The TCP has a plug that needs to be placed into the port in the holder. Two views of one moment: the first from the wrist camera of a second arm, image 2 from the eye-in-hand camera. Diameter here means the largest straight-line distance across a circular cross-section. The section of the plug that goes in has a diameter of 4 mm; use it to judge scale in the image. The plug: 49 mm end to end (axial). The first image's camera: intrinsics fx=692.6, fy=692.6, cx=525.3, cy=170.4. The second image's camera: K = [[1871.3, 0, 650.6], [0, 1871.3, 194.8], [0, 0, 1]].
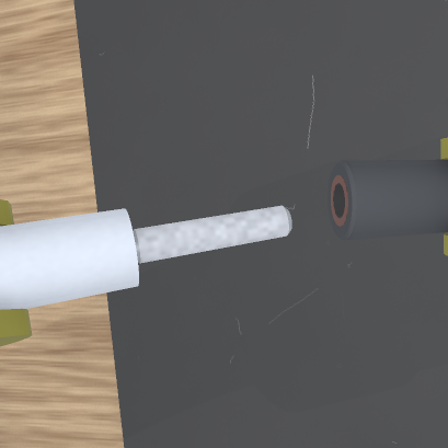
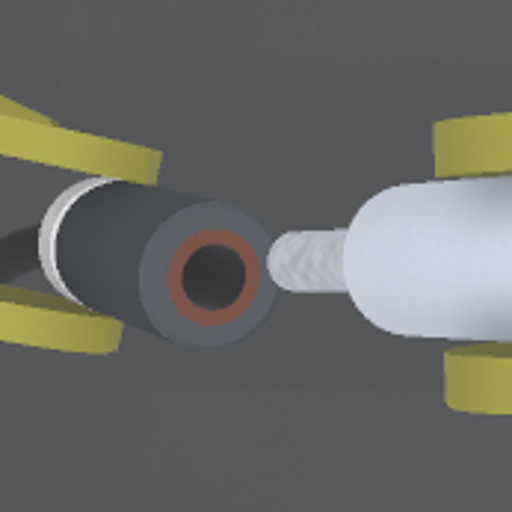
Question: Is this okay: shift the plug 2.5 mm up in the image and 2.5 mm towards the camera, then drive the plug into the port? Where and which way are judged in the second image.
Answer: No. That move goes the wrong way. Tilt the plug's tail end 6° down in the image and 3° away from the camera, pivoting on its leading end. Shift the plug 2.5 mm down in the image and 2.5 mm towards the camera. Then guide it straight in.
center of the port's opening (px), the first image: (339, 200)
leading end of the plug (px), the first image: (288, 220)
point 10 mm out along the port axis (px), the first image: (259, 204)
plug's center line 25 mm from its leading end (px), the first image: (57, 259)
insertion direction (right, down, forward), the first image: [0.83, -0.02, 0.56]
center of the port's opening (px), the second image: (214, 277)
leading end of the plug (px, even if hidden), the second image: (292, 261)
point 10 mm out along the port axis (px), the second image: (272, 295)
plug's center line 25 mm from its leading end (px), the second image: (468, 259)
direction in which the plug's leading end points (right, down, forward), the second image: [-0.56, 0.03, 0.83]
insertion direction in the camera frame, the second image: [-0.57, -0.09, 0.82]
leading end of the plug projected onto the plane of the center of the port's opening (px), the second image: (257, 251)
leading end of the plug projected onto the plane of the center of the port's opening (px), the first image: (333, 217)
